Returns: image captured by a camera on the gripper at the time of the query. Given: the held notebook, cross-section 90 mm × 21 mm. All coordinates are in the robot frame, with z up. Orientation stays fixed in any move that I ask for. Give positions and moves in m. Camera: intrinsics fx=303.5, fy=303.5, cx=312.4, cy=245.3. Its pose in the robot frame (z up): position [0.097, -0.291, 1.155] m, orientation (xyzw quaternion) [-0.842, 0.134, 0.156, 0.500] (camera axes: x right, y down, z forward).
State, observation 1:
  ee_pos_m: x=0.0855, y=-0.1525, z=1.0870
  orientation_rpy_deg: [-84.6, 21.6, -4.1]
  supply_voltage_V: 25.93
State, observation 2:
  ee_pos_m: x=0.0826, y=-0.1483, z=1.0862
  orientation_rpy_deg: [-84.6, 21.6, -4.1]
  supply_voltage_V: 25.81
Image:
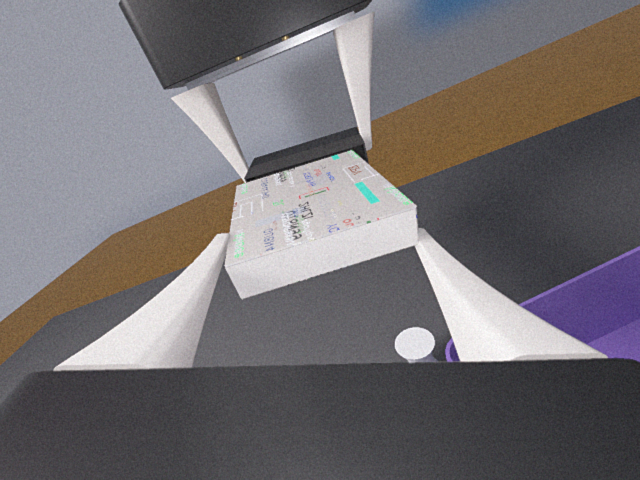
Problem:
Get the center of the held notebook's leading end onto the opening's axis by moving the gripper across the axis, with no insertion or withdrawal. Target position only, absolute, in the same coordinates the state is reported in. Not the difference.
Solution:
x=0.0890, y=-0.1488, z=1.0832
